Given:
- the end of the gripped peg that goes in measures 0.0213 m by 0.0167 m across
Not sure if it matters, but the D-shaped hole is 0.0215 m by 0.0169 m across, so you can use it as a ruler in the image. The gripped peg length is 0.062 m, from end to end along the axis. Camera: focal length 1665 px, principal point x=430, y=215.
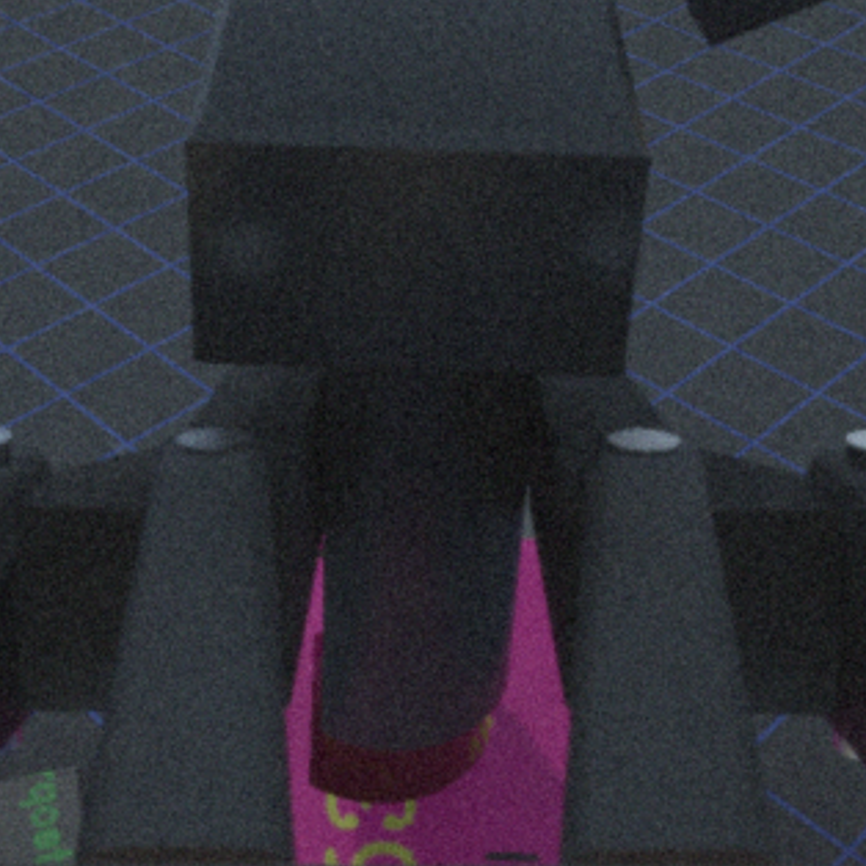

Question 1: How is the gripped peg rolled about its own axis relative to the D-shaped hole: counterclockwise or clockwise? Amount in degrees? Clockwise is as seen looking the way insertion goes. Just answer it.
Clockwise, 2°
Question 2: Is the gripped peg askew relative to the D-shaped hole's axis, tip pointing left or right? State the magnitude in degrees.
Right, 1°
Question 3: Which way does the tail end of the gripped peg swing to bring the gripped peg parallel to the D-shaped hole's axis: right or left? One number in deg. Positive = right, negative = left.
1
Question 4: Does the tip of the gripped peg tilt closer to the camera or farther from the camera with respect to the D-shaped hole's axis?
Closer
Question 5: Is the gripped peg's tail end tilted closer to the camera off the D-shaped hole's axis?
No
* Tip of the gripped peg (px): x=393, y=657
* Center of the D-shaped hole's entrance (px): x=378, y=707
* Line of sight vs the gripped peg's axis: 44°
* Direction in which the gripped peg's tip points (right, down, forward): [-0.04, 0.85, 0.52]
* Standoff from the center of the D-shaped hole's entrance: 7.1 mm
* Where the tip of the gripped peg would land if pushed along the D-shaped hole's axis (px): x=389, y=710
